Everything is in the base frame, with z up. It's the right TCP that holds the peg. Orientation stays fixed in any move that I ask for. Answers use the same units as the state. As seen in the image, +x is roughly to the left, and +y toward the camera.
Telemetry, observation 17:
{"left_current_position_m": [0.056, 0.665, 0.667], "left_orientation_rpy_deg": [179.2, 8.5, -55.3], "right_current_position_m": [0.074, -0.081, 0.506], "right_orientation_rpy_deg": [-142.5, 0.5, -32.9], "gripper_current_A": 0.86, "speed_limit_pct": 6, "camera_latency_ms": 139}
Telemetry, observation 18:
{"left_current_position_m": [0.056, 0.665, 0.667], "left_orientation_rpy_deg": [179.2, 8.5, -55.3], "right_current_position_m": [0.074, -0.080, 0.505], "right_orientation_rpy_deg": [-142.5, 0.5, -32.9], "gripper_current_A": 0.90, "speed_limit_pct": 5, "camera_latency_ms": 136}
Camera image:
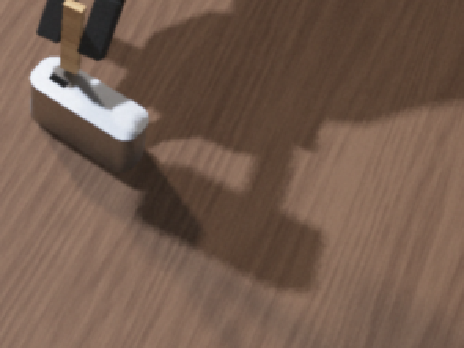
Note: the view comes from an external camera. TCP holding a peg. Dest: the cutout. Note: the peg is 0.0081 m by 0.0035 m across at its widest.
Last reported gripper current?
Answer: 0.90 A

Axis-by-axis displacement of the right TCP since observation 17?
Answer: [0.000, 0.001, -0.001]

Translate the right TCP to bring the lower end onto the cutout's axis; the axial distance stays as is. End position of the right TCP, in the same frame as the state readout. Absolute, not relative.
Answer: [0.079, -0.075, 0.505]
